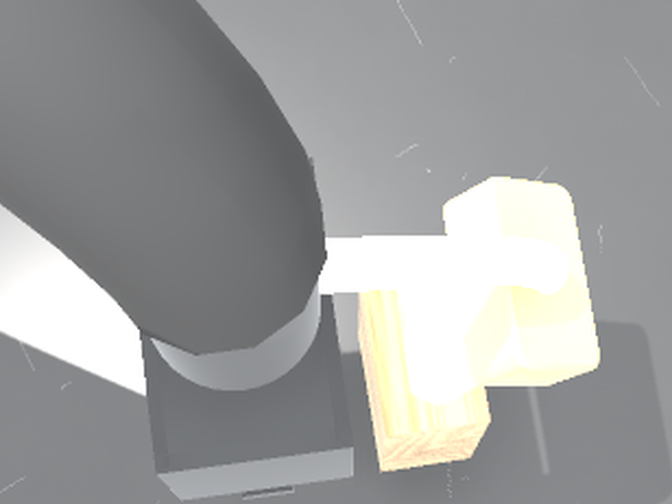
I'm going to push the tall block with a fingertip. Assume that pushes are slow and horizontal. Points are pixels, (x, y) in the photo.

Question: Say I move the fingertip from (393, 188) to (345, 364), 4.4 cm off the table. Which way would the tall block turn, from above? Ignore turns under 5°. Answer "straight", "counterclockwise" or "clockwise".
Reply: counterclockwise
